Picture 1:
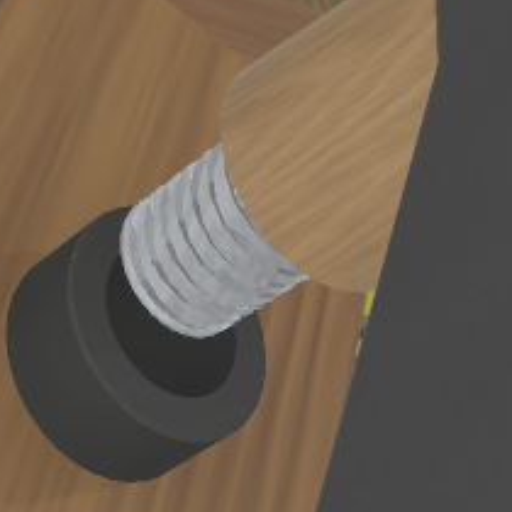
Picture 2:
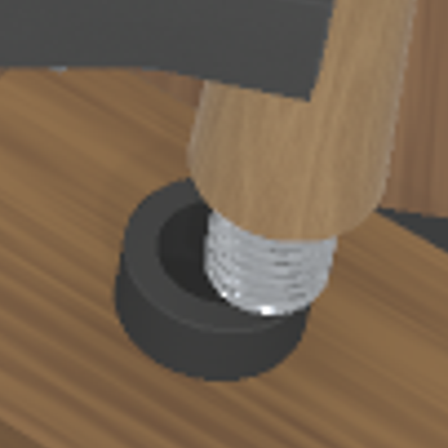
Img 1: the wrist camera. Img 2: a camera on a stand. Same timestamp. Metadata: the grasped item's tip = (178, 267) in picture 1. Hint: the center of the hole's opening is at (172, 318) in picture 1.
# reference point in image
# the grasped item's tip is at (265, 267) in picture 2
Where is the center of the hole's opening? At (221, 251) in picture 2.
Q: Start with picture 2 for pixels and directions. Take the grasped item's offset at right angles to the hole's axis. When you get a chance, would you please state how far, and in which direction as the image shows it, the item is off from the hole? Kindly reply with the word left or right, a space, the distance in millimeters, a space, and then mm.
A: right 5.8 mm
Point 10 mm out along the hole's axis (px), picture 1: (235, 275)
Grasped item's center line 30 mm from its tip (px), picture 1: (377, 132)
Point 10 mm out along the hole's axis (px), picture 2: (231, 204)
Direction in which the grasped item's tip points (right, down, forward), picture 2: [0.03, 0.66, 0.75]
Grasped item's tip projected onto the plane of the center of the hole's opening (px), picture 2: (265, 268)
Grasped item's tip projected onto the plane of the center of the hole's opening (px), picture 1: (176, 268)
